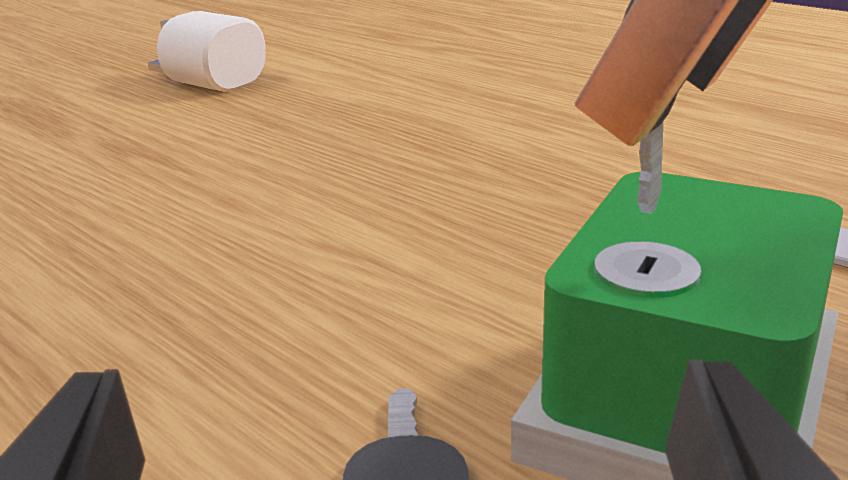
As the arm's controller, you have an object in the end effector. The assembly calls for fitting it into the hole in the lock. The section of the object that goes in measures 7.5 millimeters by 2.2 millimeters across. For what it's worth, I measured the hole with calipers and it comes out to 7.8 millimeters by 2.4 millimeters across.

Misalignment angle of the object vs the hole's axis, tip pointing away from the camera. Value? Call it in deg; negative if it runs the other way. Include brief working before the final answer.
Tip at (648, 210)
10 mm back along its center line: (649, 164)
If it were straight, that would be at (652, 163)
The difference has a component of 0.8 px toward the camera
At about 1.92 px/mm, that's 0.8 / 1.92 = 0.4 mm
Its tail end leans asin(0.4 / 10) = 2° that way, so its tip points away from the camera
=> 2
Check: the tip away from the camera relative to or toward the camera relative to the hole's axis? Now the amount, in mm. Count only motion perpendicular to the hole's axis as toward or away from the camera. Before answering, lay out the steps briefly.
Tip at (648, 210), hole at (647, 265)
Gap along the axis ≈ 11.3 mm
Pushed straight in, it lands at (643, 259)
Its miss has a component of 4.9 px away from the camera
Scale that way ≈ 2.3 px/mm
Offset = 4.9 / 2.3 = 2.1 mm
=> 2.1 mm away
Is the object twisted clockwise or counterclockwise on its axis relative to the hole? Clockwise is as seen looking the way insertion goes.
clockwise
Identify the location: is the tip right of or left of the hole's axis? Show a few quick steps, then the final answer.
Tip at (648, 210), hole at (647, 265)
Gap along the axis ≈ 11.3 mm
Pushed straight in, it lands at (643, 259)
Its miss has a component of 3.7 px left
Scale that way ≈ 5.04 px/mm
Offset = 3.7 / 5.04 = 0.7 mm
=> left
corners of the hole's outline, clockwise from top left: (646, 255), (658, 258), (648, 274), (636, 272)
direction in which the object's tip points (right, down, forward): [0.09, 0.88, 0.47]
